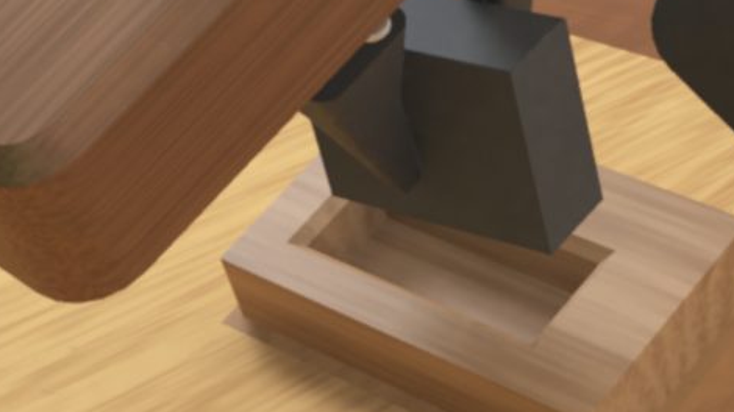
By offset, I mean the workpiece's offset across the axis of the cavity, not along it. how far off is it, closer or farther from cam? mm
closer, 5.7 mm

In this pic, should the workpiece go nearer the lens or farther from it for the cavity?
Farther

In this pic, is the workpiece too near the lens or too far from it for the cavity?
Too near

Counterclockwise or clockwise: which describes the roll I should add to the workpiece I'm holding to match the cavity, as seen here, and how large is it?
Clockwise, 3°.

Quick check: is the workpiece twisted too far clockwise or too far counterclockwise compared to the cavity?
counterclockwise

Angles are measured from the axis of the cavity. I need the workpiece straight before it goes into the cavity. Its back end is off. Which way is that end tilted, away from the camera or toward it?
Away from the camera.

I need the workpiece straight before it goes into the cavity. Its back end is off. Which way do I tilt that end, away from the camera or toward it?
Toward the camera.

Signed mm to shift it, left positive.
4.7 mm

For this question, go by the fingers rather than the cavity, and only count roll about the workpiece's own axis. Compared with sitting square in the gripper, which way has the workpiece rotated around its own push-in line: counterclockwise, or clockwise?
It has rotated counterclockwise, by 10 degrees.
